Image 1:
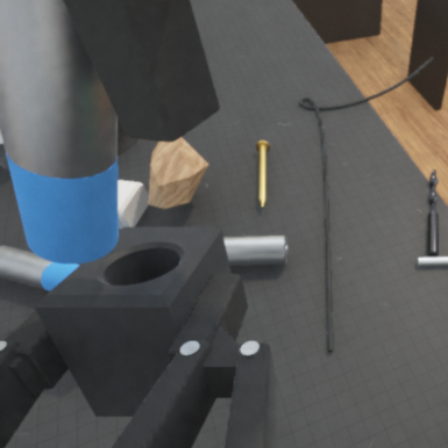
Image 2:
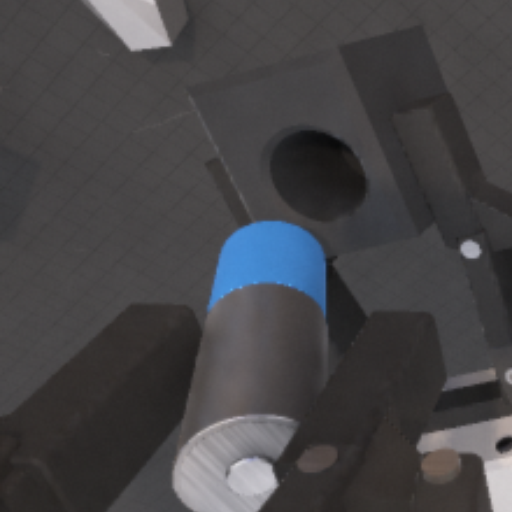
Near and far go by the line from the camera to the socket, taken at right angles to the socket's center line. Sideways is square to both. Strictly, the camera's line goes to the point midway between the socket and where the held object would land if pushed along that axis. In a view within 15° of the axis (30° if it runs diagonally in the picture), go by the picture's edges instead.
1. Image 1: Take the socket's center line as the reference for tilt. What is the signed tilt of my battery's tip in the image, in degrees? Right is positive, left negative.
-11°
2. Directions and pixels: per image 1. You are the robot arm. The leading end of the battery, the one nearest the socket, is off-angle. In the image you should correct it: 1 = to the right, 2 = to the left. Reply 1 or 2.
1
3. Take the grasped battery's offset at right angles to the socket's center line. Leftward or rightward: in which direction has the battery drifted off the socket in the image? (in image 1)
Leftward
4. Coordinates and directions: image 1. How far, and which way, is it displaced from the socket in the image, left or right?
12.1 mm left
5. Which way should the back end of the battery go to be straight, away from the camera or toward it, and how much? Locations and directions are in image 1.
Away from the camera, 25 degrees.
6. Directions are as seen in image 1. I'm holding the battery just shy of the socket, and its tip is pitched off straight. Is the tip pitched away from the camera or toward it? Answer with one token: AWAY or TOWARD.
AWAY
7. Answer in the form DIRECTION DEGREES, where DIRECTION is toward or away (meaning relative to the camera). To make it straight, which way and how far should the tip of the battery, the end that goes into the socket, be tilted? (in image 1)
toward 25
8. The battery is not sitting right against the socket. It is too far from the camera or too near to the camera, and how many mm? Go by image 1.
Too near to the camera, by 5.4 mm.
